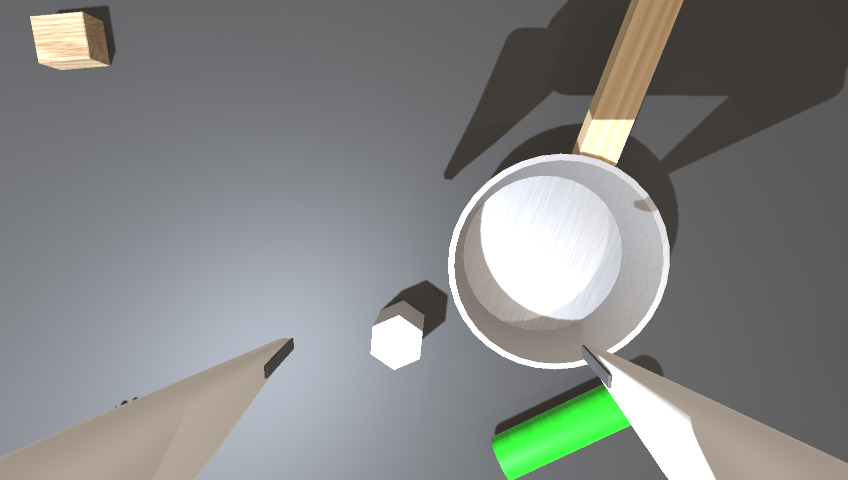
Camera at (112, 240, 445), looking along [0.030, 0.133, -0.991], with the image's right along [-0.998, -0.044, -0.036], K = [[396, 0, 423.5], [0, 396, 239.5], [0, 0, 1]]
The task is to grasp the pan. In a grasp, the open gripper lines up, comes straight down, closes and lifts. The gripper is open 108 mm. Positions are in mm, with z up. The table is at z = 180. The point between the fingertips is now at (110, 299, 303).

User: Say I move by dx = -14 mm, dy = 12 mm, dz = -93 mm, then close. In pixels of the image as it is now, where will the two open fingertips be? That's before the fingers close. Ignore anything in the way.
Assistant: (371, 304) and (547, 308)

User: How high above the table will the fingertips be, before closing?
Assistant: 29 mm

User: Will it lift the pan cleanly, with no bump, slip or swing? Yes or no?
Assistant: No

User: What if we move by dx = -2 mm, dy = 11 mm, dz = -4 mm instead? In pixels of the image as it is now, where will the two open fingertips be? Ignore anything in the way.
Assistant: (302, 366) and (579, 374)

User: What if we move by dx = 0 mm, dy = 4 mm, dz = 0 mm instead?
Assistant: (293, 352) and (580, 360)

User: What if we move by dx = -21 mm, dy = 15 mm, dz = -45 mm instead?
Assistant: (367, 338) and (587, 343)

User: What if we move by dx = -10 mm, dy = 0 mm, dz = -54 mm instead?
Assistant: (350, 303) and (562, 308)
